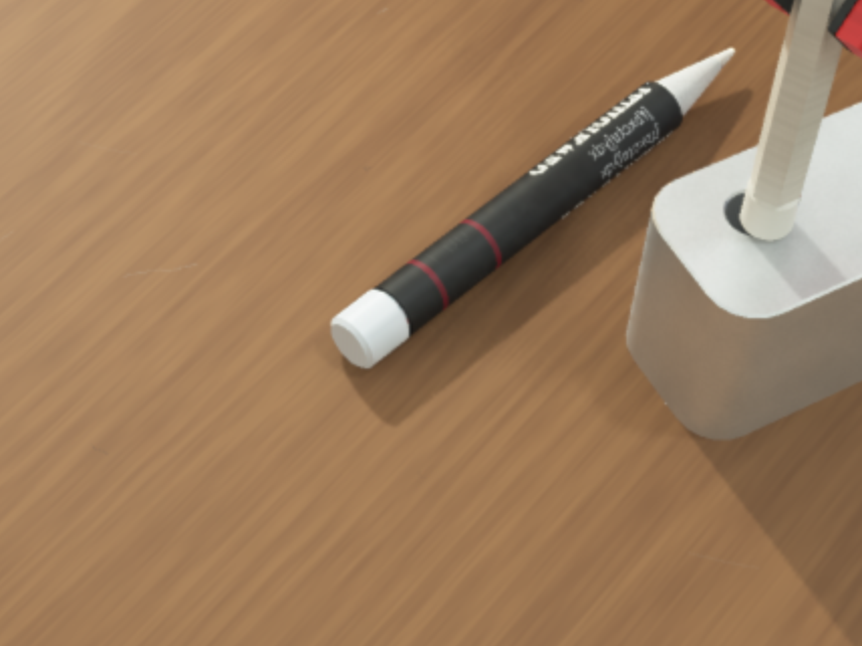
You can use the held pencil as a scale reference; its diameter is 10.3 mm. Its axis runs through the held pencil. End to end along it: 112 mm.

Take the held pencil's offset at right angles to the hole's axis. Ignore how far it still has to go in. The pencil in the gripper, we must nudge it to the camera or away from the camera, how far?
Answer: Away from the camera, 2 mm.
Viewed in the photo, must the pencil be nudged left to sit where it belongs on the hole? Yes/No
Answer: Yes
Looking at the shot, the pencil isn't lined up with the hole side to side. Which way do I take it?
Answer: Left
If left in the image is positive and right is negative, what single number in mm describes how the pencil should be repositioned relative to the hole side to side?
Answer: +3 mm
